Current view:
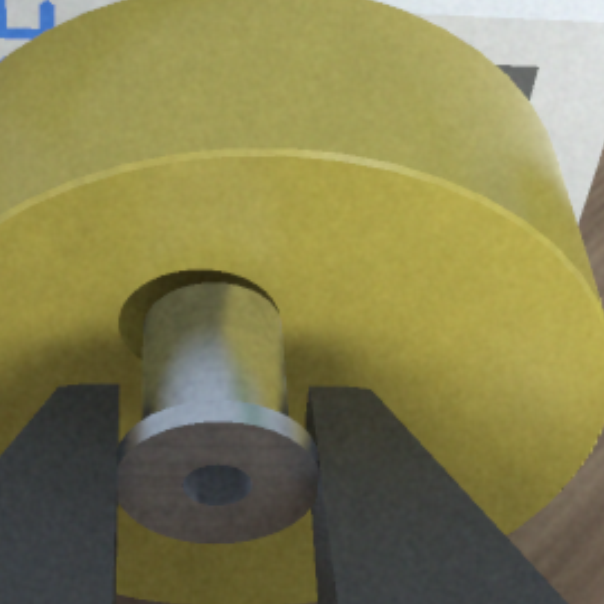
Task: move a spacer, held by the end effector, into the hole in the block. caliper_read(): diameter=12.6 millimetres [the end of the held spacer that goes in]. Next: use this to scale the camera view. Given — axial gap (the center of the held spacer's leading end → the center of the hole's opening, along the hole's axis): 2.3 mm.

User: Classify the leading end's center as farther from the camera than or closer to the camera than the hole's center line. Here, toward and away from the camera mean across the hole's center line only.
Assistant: Closer

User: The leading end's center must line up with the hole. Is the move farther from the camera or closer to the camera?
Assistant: Farther
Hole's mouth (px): (199, 324)
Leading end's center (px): (212, 329)
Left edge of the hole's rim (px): (118, 325)
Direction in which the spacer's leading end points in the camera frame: [0.01, -0.61, 0.80]
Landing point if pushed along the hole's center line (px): (211, 309)
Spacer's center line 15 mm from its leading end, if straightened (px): (217, 473)
